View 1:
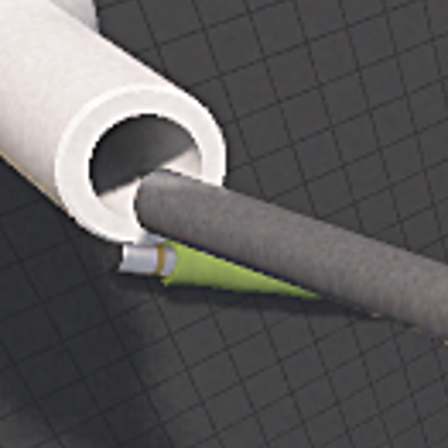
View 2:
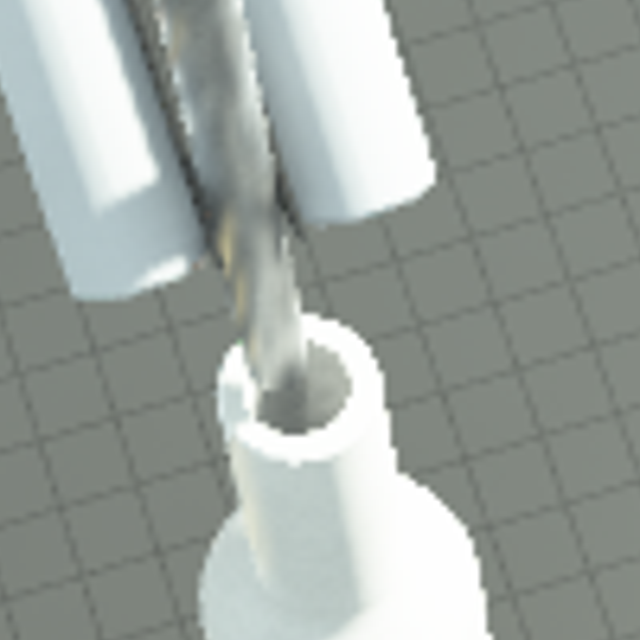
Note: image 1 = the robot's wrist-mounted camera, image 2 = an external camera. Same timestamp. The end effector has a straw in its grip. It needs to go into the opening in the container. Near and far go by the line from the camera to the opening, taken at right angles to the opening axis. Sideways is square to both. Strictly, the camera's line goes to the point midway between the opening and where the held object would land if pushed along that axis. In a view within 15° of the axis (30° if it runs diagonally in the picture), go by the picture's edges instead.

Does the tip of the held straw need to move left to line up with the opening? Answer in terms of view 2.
No
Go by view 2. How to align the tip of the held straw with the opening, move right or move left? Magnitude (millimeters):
Right, 1 mm
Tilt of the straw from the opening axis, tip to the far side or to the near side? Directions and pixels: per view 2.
Far side
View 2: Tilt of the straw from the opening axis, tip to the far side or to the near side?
Far side
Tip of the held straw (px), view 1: x=162, y=202
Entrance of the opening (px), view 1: x=147, y=168
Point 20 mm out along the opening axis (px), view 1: x=271, y=262
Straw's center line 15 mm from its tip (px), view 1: x=303, y=252
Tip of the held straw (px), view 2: x=276, y=360
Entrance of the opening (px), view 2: x=297, y=387
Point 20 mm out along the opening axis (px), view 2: x=273, y=271
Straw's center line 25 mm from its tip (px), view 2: x=262, y=294
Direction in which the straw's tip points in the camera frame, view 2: [0.00, 0.13, 0.99]
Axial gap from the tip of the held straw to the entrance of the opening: 4 mm
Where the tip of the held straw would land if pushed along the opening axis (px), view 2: x=280, y=381
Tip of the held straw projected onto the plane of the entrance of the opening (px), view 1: x=141, y=185
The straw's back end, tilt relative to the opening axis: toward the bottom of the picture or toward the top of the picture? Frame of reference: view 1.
Up
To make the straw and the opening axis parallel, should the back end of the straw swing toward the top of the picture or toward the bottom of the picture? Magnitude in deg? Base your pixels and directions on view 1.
Down, 14 degrees
